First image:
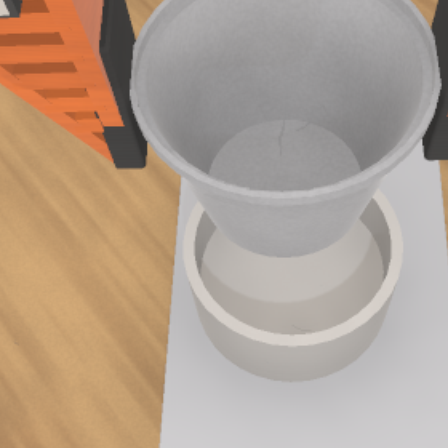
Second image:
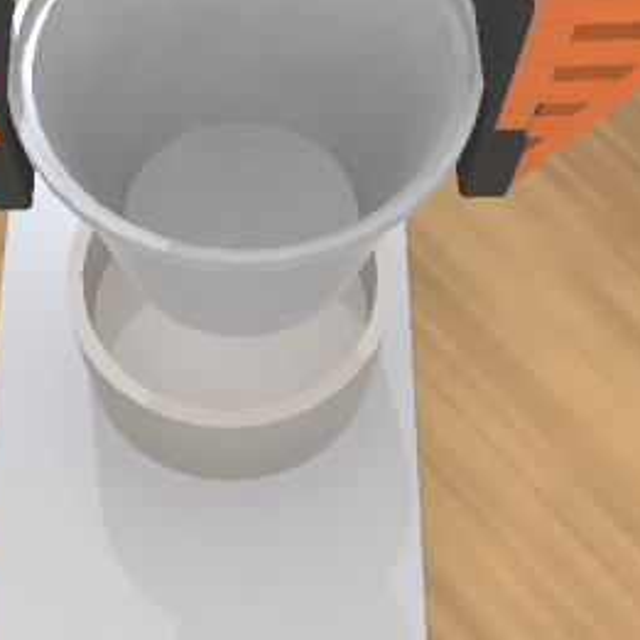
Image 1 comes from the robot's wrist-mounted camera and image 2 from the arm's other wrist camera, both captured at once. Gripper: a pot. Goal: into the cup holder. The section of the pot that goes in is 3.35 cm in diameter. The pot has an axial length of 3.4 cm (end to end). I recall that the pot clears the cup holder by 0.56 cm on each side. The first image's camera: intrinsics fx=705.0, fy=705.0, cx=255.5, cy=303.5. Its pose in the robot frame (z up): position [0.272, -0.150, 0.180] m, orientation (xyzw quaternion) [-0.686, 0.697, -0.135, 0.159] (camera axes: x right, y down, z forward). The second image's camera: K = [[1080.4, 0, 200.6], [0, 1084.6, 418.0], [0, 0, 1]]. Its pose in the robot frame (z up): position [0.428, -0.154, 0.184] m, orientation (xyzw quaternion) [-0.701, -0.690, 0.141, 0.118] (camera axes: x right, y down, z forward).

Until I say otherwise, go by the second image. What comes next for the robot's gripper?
It's lined up and straight, so guide it straight in.
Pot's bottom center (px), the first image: (284, 185)
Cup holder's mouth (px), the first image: (292, 243)
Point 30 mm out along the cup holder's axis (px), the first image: (294, 166)
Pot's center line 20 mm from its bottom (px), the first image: (283, 122)
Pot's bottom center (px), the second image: (240, 224)
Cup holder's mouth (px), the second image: (229, 272)
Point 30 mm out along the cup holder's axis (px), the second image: (226, 156)
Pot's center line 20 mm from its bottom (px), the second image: (242, 133)
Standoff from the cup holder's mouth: 19.0 mm
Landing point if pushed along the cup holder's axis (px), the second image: (240, 290)
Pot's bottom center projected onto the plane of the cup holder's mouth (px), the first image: (284, 231)
